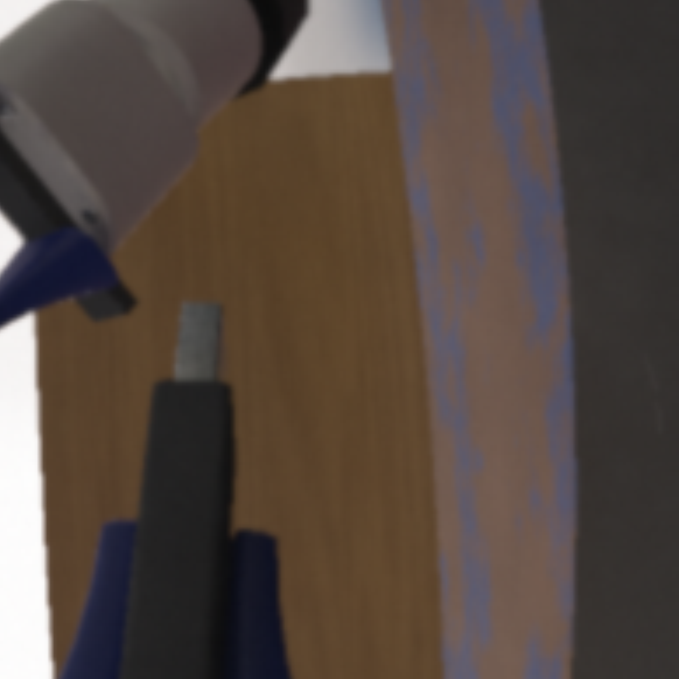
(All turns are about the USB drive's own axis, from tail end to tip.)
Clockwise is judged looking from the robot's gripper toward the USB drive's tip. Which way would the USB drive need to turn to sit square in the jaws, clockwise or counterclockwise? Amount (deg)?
clockwise, 6°
